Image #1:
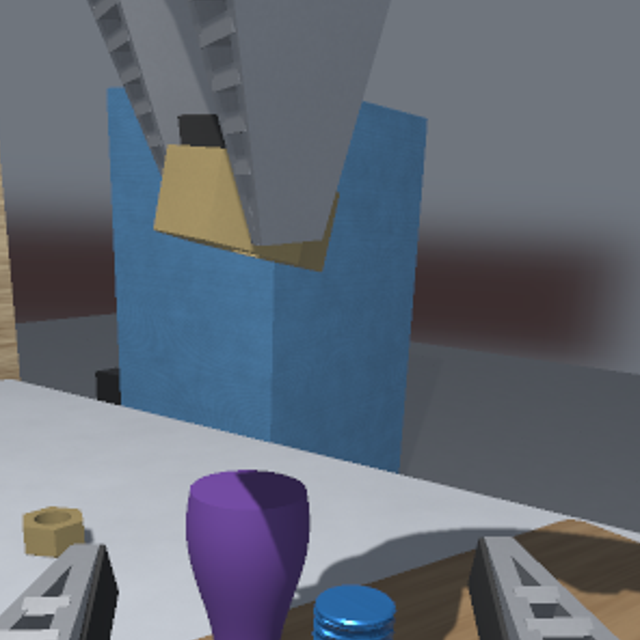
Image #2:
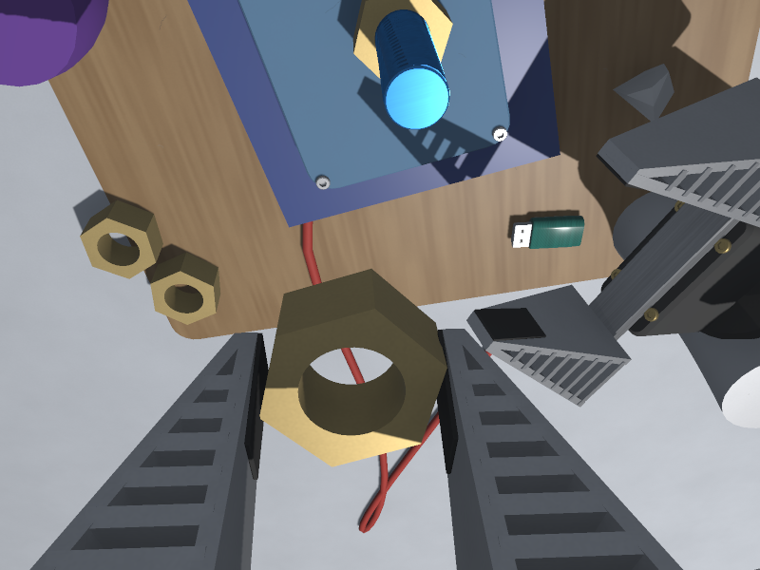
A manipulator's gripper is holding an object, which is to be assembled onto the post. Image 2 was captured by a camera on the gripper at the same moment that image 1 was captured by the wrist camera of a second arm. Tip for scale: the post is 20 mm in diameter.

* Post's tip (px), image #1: [355, 602]
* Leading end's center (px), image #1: [240, 252]
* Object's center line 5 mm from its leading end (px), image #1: [245, 228]
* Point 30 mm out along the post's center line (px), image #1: [362, 484]
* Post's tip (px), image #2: [417, 99]
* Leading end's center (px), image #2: [351, 345]
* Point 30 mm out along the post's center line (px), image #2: [428, 146]
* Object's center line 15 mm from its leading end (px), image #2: [351, 386]
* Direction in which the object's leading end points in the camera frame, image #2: [-0.05, -0.45, 0.89]
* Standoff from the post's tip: 78.9 mm
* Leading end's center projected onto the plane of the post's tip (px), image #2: [348, 168]
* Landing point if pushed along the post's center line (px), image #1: [238, 582]
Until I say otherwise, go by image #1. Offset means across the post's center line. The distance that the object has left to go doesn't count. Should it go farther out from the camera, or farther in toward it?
Farther in toward the camera, 8.4 mm.
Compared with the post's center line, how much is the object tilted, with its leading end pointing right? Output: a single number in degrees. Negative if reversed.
-11
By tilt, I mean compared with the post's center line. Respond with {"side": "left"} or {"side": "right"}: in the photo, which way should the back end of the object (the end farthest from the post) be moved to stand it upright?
{"side": "left"}
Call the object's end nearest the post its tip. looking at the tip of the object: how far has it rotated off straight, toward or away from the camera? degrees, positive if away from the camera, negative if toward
-5°
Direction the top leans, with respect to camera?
Away from the camera.
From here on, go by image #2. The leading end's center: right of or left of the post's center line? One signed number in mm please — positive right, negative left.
-22.7
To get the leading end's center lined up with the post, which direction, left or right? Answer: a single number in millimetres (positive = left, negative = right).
-22.7
